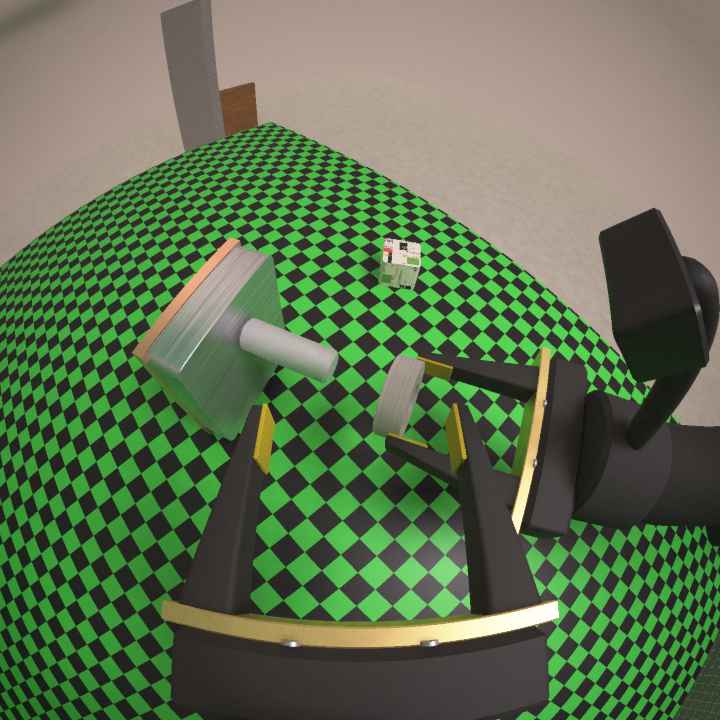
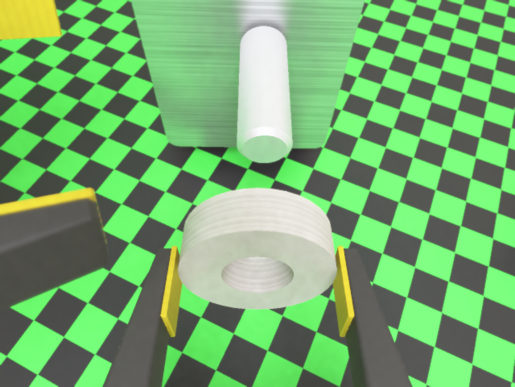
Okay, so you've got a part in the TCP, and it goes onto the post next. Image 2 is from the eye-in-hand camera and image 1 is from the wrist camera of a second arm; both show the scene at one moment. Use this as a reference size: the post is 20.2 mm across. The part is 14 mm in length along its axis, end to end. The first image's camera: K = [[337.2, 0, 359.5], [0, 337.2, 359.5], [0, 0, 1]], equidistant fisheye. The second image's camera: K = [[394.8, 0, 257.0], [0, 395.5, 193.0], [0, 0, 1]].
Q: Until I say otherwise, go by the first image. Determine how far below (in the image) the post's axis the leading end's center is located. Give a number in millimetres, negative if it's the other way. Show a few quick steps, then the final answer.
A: Leading end at [387, 394], post at [332, 368]
Gap along the axis ≈ 34.1 mm
Pushed straight on, it lands at [330, 371]
Its miss has a component of 3.7 px toward the bottom of the picture
Scale that way ≈ 1.79 px/mm
Offset = 3.7 / 1.79 = 2.1 mm
Answer: +2.1
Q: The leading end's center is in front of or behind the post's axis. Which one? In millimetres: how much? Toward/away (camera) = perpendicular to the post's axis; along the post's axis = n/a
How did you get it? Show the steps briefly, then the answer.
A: The first image: leading end at [387, 394], post at [332, 368]
The second image: leading end at [257, 235], post at [264, 149]
Let g be the gap along the axis, d the offset away from the first image's camera, and s the offset downward in the first image
s ≈ 2.1 mm
In the first image it looks 33.1 mm out along the axis: 0.98 g + 0.19 d = 33.1
In the second image it looks 26.5 mm out along the axis: 0.79 g + 0.56 d + 0.24 s = 26.5
Solving: g = 34.1 mm, d = -1.7 mm
Answer: in front, 1.7 mm
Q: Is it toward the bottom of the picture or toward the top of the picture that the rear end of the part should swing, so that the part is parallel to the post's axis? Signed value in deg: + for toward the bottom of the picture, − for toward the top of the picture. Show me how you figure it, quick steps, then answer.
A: Leading end at [387, 394]
10 mm back along its center line: [405, 399]
If it were straight, that would be at [404, 401]
The difference has a component of 1.2 px toward the top of the picture
At about 1.84 px/mm, that's 1.2 / 1.84 = 0.7 mm
Its rear end leans asin(0.7 / 10) = 4° that way, so its leading end points toward the bottom of the picture
Answer: +4
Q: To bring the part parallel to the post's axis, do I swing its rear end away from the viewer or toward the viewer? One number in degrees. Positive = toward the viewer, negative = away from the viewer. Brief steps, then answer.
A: If it were straight, the part would be seen about 89° from end-on
It's seen about 81° from end-on
Its rear end leans 89 - 81 = 8° toward the viewer, so its leading end points away from the viewer
Answer: -8
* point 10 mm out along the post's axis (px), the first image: [349, 374]
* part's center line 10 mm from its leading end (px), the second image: [257, 263]
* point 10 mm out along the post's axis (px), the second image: [264, 172]
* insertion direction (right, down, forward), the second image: [0.00, -0.85, 0.52]
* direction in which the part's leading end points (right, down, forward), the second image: [0.00, -0.76, 0.65]
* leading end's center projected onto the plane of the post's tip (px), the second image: [257, 148]
